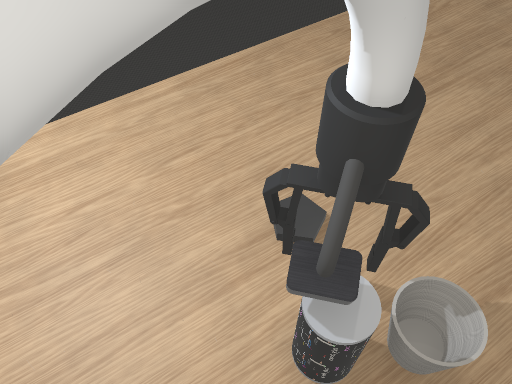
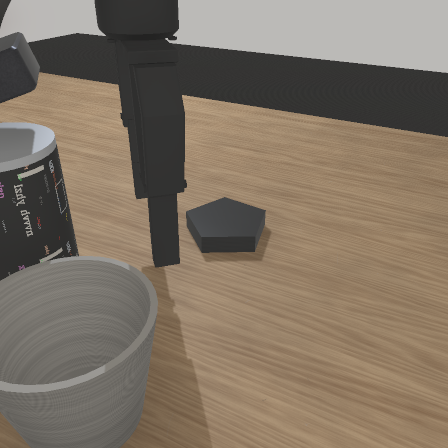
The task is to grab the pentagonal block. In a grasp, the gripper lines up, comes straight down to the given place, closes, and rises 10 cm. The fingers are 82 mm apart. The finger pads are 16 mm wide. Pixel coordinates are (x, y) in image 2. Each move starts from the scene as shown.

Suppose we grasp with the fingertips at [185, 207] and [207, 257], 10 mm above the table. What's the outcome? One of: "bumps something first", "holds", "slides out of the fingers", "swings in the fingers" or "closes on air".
holds

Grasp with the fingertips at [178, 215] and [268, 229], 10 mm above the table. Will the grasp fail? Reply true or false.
false

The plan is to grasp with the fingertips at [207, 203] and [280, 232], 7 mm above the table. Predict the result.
It's held firmly, and lifts cleanly.

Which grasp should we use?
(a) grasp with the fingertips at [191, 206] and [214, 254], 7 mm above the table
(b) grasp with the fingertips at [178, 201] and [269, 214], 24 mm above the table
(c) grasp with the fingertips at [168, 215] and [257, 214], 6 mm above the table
(a)

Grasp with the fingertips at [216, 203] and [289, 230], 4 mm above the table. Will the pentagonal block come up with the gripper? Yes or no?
Yes

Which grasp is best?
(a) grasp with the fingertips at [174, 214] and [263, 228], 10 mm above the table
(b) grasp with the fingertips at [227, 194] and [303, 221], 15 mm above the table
(a)
